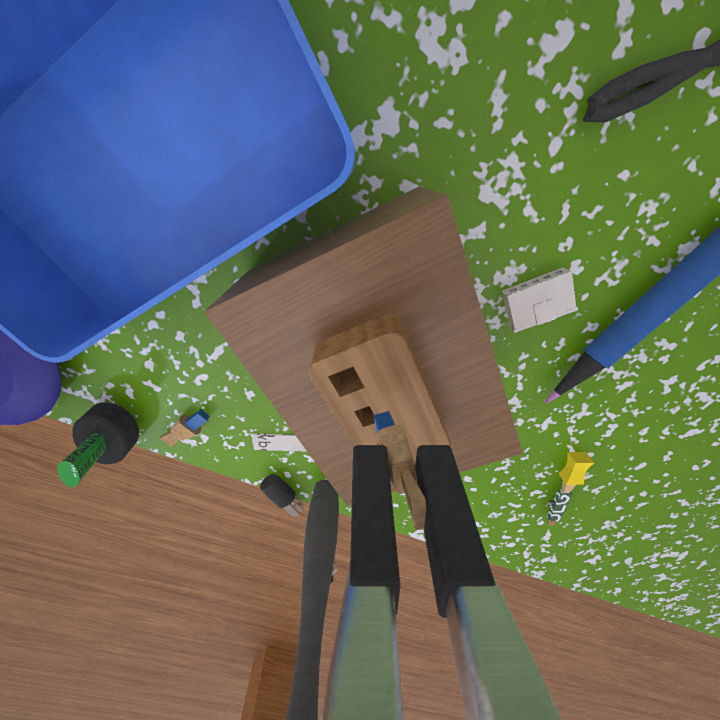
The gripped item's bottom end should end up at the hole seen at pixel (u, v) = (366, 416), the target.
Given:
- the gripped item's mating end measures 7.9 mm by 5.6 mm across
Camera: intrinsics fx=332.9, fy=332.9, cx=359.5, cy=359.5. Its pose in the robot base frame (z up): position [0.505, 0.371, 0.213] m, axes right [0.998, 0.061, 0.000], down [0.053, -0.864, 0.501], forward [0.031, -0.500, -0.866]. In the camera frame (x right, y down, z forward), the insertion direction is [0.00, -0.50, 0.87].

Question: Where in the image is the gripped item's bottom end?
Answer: (382, 421)

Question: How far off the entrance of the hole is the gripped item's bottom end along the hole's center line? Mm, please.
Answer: 12.3 mm

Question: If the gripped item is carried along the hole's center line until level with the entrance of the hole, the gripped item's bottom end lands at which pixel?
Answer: (380, 400)

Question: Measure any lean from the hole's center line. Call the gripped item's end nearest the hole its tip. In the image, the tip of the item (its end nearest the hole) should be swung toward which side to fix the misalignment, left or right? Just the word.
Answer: right

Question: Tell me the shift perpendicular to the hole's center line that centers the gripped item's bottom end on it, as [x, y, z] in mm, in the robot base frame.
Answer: [-5.0, -8.5, 0.0]

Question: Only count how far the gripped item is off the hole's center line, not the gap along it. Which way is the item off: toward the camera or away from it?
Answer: Toward the camera, 7.8 mm.

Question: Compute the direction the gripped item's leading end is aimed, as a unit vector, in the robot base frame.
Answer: [-0.17, -0.09, -0.98]

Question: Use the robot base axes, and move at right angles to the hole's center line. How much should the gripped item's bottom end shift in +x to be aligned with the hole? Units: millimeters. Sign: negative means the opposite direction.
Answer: -5.0

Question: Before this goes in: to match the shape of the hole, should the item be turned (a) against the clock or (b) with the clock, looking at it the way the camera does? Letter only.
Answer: a

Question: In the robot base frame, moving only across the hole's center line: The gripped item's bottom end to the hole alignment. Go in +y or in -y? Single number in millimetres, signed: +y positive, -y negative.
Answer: -8.5

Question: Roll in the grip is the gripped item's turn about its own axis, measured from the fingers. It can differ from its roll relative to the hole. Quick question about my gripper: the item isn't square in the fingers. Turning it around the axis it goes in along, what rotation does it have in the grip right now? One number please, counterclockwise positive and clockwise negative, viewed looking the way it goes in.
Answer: 10°

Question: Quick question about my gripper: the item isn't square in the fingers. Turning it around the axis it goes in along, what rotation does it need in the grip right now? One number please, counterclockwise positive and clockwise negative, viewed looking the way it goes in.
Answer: -10°

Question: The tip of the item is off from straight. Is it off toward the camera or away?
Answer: away

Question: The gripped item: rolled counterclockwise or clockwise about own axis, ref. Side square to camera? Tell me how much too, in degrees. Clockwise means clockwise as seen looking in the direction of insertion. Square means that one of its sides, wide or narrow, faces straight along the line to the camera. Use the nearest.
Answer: Clockwise, 9°
